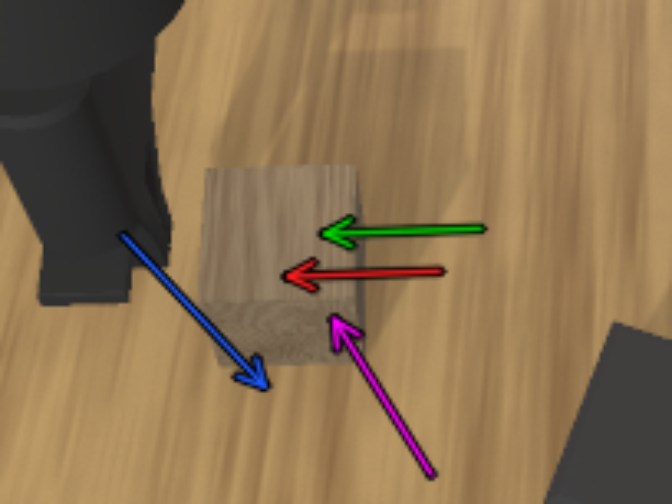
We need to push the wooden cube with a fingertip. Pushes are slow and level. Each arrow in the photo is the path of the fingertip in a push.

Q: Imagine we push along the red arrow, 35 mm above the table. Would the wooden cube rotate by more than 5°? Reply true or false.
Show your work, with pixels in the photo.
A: The push goes from (440, 271) to (287, 276).
In the photo, it goes mostly left.
The center of mass is at (286, 267). Projected to the push's height, it's at (281, 246).
The push's line passes below the center of mass.
Pushing left, below the center of mass, turns it clockwise.
Answer: true
